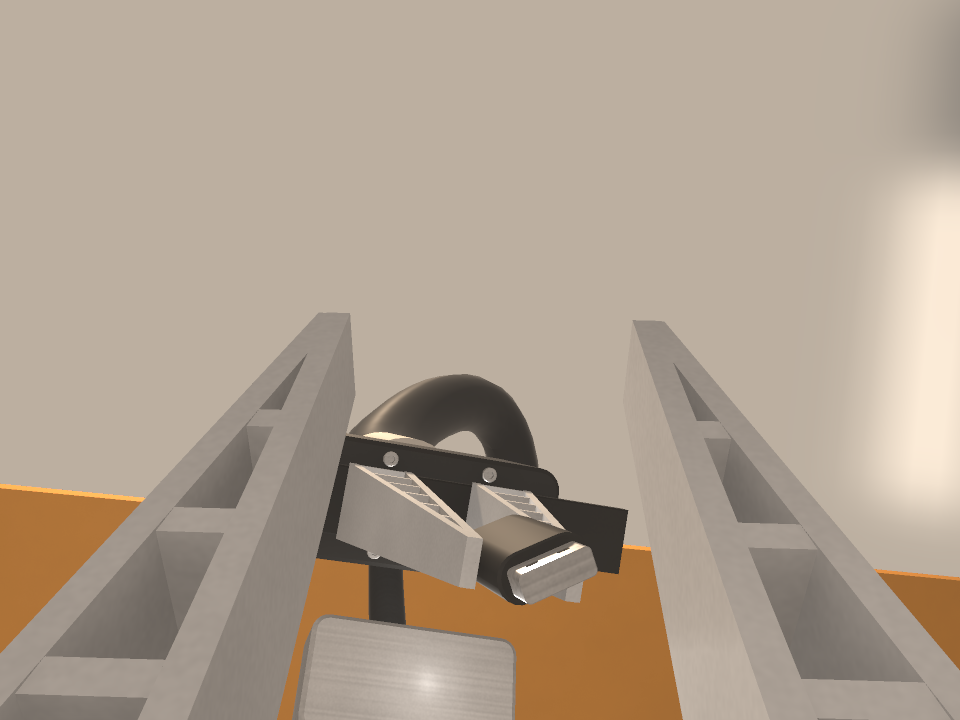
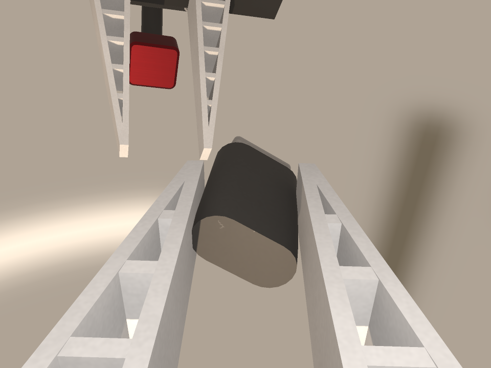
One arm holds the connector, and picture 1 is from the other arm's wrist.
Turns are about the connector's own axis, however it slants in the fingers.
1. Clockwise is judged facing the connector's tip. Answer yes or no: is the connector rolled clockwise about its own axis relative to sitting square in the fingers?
No

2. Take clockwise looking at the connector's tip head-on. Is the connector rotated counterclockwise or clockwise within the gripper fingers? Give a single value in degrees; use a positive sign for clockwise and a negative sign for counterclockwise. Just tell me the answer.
-29
